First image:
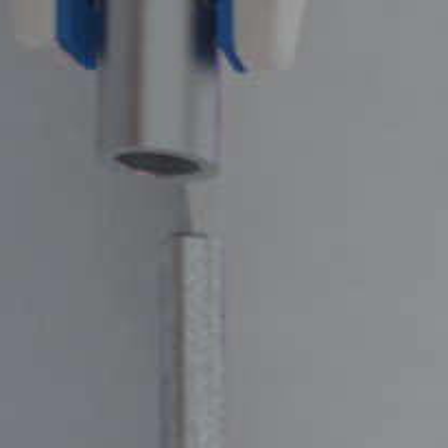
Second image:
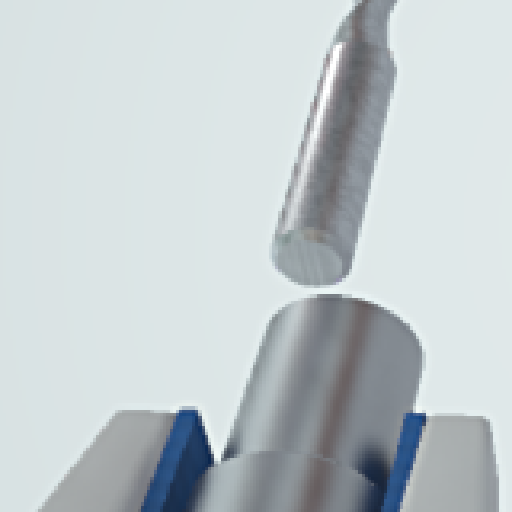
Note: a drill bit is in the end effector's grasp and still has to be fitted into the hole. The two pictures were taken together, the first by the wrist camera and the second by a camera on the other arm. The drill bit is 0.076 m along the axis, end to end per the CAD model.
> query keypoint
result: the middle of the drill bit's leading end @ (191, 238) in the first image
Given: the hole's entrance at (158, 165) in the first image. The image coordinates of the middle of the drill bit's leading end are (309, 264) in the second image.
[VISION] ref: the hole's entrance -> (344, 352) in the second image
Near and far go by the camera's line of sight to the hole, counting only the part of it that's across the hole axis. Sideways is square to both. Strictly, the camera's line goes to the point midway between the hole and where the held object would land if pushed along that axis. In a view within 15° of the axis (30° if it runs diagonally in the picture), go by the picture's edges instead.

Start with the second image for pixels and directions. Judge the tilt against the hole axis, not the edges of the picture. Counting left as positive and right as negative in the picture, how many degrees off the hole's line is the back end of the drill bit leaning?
2.5°
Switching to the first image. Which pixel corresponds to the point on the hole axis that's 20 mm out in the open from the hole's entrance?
(155, 315)
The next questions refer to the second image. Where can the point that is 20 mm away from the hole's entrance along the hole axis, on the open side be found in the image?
(382, 220)
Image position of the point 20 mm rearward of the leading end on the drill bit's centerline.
(342, 140)
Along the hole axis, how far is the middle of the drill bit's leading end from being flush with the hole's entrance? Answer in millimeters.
10.2 mm
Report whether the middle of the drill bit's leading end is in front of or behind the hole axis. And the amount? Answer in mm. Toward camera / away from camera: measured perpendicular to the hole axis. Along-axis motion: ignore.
0.3 mm in front
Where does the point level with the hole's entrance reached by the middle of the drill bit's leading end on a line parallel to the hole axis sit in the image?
(286, 333)
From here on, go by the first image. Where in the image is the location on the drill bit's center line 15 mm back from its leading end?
(192, 352)
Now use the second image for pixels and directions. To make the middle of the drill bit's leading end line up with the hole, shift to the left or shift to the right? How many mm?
5.9 mm right
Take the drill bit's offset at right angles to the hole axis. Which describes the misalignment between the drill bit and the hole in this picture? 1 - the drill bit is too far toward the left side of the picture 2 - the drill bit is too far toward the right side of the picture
1
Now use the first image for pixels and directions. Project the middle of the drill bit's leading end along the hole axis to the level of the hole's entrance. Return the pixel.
(192, 160)
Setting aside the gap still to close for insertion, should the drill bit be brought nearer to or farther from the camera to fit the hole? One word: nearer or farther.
farther
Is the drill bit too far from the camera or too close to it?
Too close to the camera, by 4.0 mm.
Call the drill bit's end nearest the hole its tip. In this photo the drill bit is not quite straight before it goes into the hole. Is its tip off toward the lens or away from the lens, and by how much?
Away from the lens, 2.2°
